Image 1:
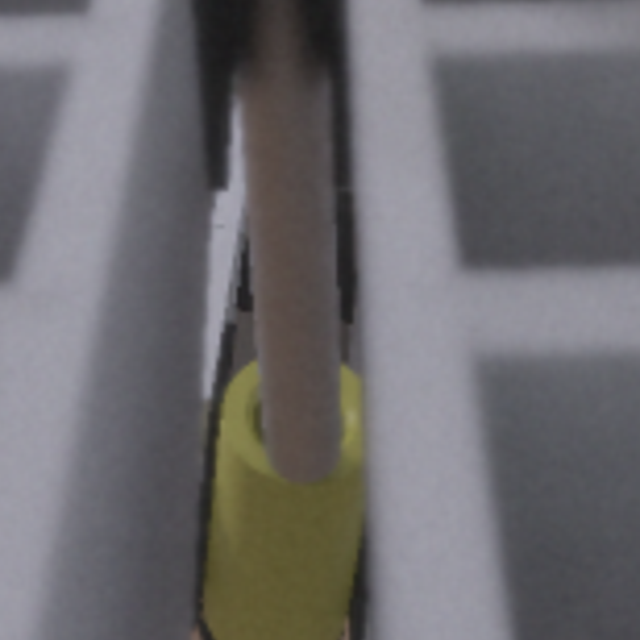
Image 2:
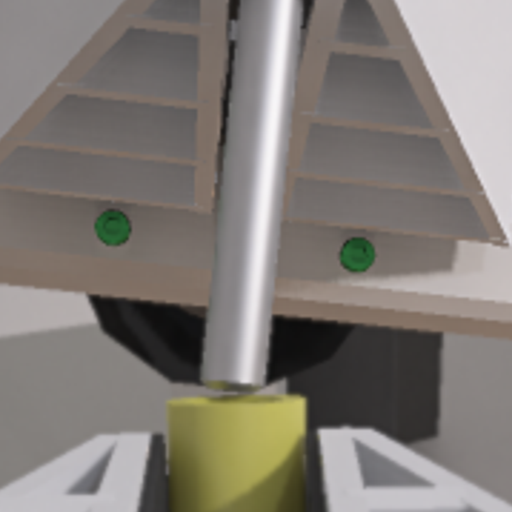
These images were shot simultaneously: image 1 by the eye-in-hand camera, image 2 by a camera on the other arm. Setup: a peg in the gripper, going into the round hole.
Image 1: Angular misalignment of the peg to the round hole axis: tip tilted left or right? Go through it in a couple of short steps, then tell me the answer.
Tip at (303, 451)
30 mm back along its center line: (286, 124)
If it were straight, that would be at (354, 89)
The difference has a component of 61.7 px left
At about 17.34 px/mm, that's 61.7 / 17.34 = 3.6 mm
Its rear end leans asin(3.6 / 30) = 7° that way, so its tip points right
So: Right

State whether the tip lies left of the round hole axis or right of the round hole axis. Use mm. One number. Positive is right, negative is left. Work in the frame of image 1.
0.6

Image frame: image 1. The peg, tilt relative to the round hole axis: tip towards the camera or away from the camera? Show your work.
Tip at (303, 451)
30 mm back along its center line: (286, 124)
If it were straight, that would be at (354, 89)
The difference has a component of 39.6 px towards the camera
At about 11.12 px/mm, that's 39.6 / 11.12 = 3.6 mm
Its rear end leans asin(3.6 / 30) = 7° that way, so its tip points away from the camera
So: Away

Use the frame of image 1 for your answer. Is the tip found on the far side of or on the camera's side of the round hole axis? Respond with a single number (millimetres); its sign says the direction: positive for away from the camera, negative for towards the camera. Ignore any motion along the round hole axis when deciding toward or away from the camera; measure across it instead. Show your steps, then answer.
Image 1: tip at (303, 451), round hole at (300, 414)
Image 2: tip at (231, 391), round hole at (235, 399)
Let g be the gap along the axis, d the offset away from image 1's camera, and s the offset to the right in image 1
s ≈ 0.6 mm
In image 1 it looks -2.2 mm out along the axis: 0.65 g + 0.76 d = -2.2
In image 2 it looks 0.7 mm out along the axis: 1.0 g - 0.07 d + 0.01 s = 0.7
Solving: g = 0.5 mm, d = -3.3 mm
So: -3.3
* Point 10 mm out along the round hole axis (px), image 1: (315, 306)
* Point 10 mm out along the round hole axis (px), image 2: (231, 272)
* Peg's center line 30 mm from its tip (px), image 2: (268, 32)
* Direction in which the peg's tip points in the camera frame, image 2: [-0.10, 0.99, -0.02]
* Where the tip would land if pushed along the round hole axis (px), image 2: (231, 396)
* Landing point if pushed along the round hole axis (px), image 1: (303, 456)

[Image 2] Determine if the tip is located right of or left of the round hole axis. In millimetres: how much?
Left, 0.3 mm

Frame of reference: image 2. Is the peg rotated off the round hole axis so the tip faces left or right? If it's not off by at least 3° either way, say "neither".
Left

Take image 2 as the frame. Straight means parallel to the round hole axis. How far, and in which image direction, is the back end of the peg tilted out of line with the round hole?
7° to the right
